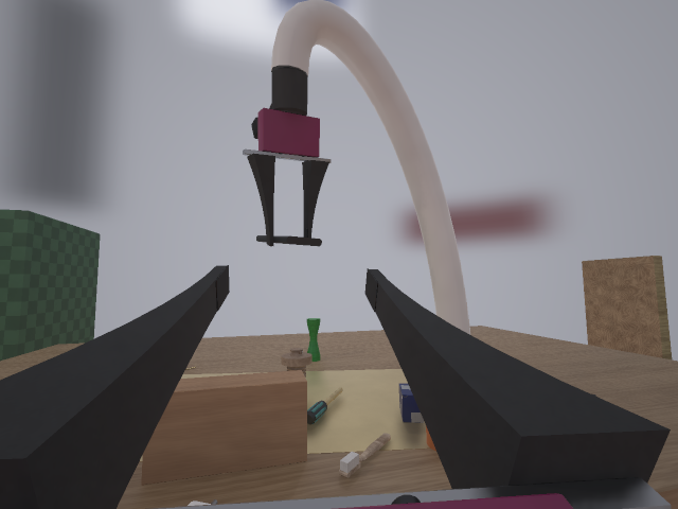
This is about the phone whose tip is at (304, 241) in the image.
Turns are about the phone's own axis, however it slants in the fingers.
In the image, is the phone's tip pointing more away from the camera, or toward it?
toward

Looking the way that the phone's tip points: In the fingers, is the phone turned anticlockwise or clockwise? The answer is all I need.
anticlockwise
